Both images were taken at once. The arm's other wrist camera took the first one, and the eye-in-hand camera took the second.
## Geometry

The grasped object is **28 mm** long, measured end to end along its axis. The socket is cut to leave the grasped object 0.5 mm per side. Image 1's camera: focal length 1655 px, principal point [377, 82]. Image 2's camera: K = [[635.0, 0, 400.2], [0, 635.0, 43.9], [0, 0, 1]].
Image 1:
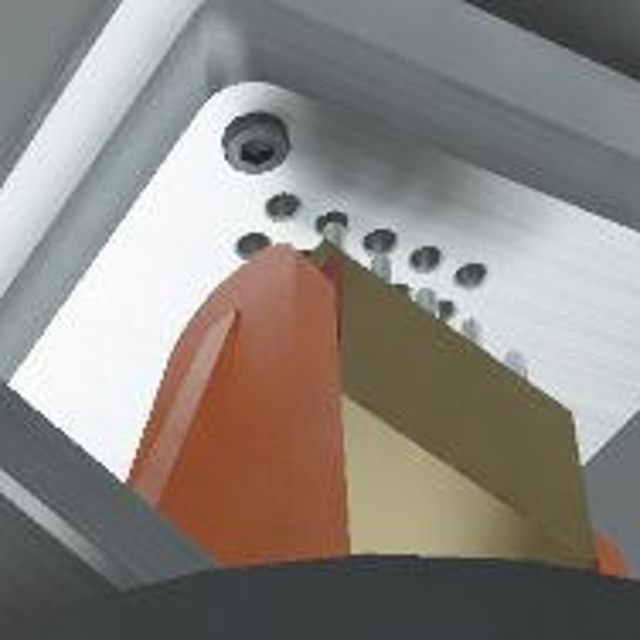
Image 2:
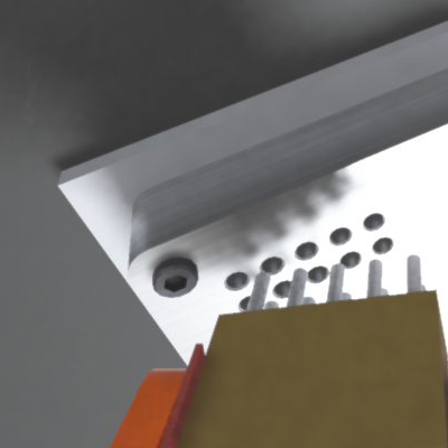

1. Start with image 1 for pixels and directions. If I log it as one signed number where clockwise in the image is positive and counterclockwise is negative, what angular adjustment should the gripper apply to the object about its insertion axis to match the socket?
-6°
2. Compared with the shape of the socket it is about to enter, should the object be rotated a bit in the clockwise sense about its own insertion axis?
No
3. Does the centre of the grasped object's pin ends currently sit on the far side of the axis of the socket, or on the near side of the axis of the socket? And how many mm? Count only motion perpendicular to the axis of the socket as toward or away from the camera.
1.8 mm to the far side
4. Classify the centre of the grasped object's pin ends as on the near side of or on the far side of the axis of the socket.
Far side
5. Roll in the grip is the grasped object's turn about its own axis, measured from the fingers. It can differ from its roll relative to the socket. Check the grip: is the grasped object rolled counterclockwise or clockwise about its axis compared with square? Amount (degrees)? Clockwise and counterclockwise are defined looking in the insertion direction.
9° counterclockwise
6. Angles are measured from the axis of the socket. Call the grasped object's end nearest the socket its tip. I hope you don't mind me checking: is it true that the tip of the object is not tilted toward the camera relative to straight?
Yes
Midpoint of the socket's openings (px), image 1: [365, 261]
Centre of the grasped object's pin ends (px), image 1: [407, 316]
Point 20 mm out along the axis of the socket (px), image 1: [403, 437]
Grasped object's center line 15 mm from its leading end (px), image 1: [408, 416]
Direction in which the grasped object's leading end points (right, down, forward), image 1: [0.01, -0.40, 0.92]
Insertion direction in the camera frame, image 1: [-0.16, -0.62, 0.77]
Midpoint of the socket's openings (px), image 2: [312, 263]
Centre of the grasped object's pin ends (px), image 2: [341, 283]
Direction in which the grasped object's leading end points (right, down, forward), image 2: [0.00, -0.40, 0.92]
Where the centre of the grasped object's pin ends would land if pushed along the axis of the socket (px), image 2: [332, 252]
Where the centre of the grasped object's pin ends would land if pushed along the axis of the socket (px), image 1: [396, 268]
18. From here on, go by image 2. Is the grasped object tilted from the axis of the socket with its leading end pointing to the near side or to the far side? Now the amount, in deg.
6° to the far side
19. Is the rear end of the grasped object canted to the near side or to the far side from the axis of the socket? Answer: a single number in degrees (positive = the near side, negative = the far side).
+6
